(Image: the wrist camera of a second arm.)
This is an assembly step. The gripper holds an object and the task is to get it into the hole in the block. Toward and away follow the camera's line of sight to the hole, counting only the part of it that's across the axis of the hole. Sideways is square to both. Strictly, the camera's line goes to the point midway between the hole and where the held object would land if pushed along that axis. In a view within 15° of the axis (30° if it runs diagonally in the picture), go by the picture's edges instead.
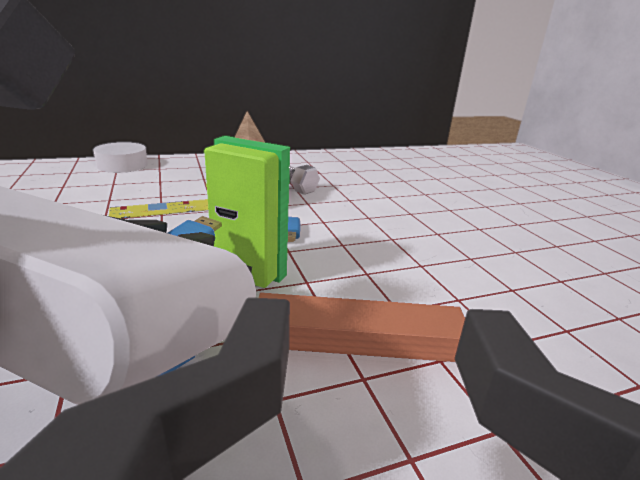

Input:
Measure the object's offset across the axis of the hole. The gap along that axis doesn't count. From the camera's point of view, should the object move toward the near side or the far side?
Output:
Toward the near side.
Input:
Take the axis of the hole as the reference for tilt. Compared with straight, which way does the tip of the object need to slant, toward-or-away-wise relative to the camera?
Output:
Away from the camera
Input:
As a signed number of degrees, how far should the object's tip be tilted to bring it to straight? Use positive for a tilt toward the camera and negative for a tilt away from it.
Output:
-10°
